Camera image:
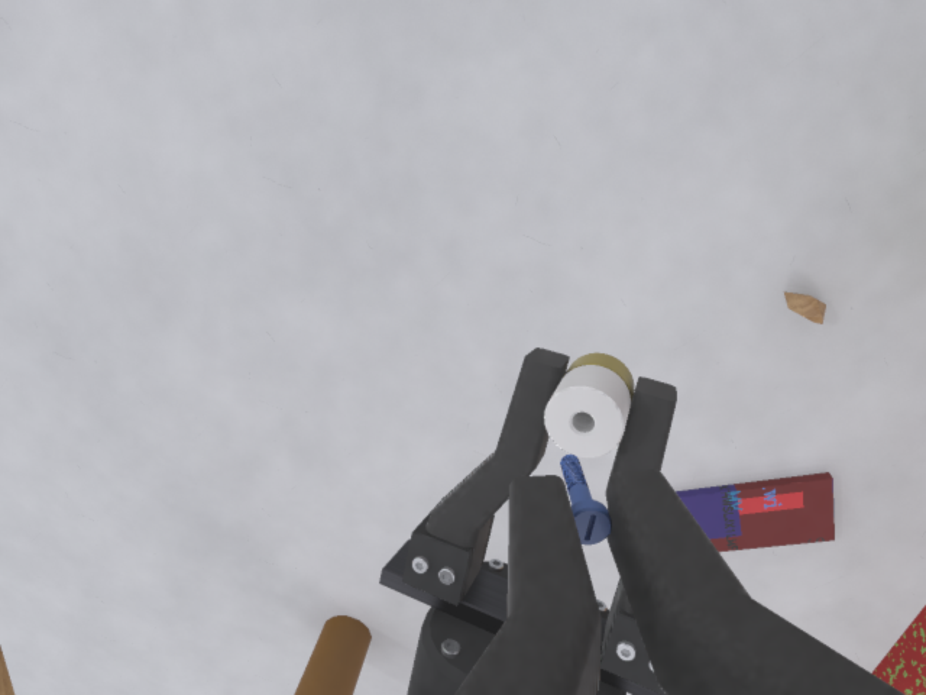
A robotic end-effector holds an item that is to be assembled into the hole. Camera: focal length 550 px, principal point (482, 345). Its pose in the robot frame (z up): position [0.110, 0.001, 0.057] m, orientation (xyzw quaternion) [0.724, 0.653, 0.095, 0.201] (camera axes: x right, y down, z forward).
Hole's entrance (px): (582, 423)
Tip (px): (569, 462)
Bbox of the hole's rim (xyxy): [571, 413, 594, 433]
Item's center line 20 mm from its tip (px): (589, 524)
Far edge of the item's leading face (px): (566, 470)
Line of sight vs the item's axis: 32°
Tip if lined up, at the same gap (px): (569, 456)
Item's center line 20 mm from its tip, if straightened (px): (545, 520)
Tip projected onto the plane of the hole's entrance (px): (583, 428)
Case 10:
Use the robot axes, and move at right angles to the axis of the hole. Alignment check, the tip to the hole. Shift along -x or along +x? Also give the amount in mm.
-x, 1.3 mm
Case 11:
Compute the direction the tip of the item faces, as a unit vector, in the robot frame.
[0.08, -0.15, -0.98]
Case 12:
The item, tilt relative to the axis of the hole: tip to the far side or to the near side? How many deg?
Far side, 7°
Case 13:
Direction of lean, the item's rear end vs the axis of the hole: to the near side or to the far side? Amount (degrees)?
Near side, 7°
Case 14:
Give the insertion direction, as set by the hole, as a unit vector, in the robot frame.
[0.11, 0.21, -0.97]
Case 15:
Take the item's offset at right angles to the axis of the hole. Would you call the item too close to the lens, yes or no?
No
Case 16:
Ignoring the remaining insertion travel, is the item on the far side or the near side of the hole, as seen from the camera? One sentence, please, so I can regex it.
It is on the far side.
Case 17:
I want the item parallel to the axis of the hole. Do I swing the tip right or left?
Right
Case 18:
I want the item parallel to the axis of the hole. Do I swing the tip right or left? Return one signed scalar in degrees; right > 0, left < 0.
20
